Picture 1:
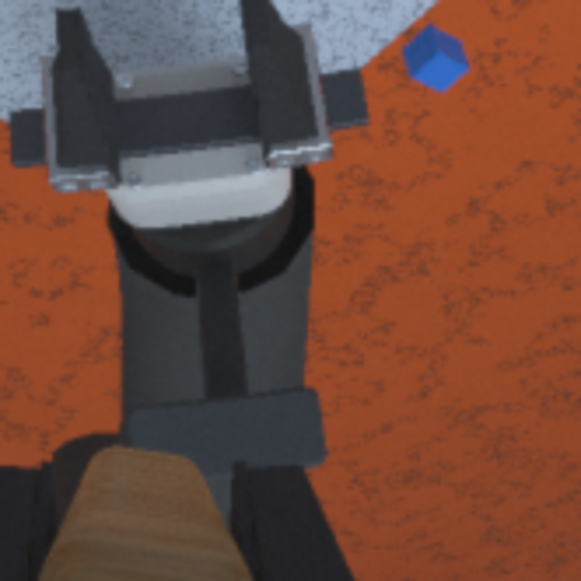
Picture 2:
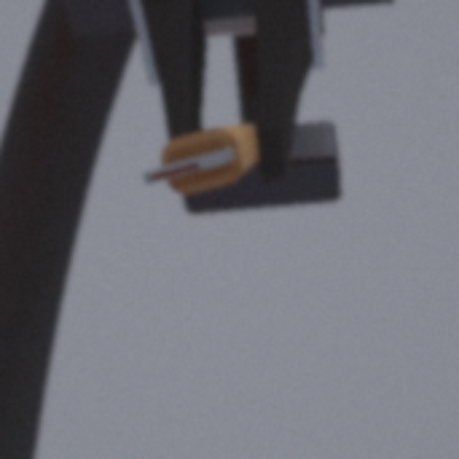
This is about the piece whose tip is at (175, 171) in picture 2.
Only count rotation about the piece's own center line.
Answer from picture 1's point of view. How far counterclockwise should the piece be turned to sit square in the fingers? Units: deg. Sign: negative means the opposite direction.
9.6
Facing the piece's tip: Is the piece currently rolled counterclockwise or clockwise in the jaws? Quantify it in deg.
Counterclockwise, 9.6°
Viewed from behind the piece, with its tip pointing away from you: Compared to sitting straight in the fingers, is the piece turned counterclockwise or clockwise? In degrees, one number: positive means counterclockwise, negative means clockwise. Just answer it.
-9.6
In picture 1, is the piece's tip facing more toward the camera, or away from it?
Away
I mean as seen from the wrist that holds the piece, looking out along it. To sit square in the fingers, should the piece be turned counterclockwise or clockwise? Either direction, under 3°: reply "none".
Counterclockwise
